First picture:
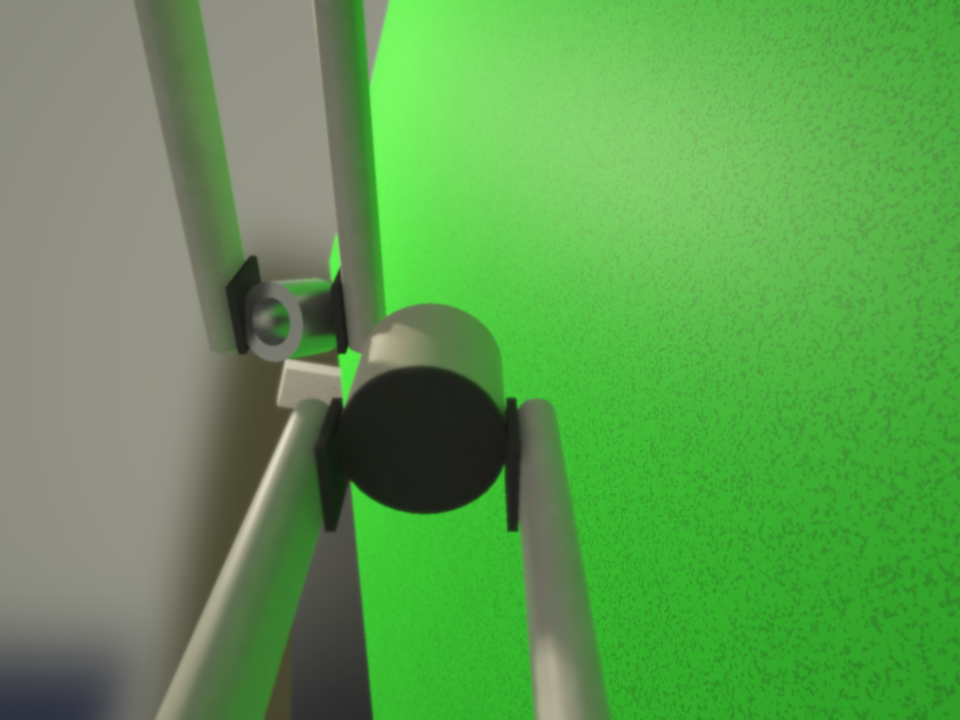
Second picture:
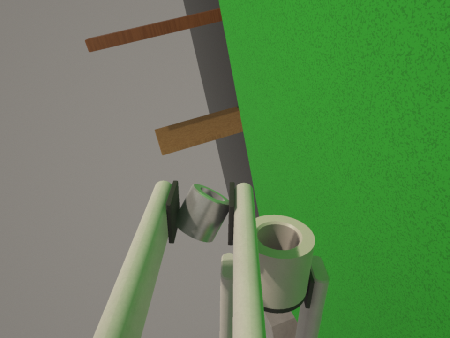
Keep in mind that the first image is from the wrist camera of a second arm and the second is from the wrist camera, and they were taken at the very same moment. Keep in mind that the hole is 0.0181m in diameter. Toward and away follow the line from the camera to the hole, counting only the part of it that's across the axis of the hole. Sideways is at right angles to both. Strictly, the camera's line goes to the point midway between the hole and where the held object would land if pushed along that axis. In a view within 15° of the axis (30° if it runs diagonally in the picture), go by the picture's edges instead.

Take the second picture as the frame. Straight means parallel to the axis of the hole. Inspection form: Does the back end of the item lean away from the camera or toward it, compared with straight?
The back end leans 19° away from the camera.
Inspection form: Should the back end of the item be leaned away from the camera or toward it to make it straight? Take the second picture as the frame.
The back end should be leaned 19° toward the camera.
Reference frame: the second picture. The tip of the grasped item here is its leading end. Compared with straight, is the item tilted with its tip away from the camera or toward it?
It's tilted with its tip toward the camera.
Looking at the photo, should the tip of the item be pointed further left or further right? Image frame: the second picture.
It should be pointed further right.
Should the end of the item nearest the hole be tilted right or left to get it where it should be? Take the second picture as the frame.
right
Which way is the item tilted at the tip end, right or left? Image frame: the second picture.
Left
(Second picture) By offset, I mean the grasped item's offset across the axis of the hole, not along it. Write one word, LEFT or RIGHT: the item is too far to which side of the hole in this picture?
LEFT
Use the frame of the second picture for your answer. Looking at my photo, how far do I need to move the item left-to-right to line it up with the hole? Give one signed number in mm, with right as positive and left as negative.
+35.0 mm
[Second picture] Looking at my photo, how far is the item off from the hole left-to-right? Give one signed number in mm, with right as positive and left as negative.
-35.0 mm
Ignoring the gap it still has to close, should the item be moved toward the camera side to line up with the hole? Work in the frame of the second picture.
No
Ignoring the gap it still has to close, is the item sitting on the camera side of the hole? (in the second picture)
Yes
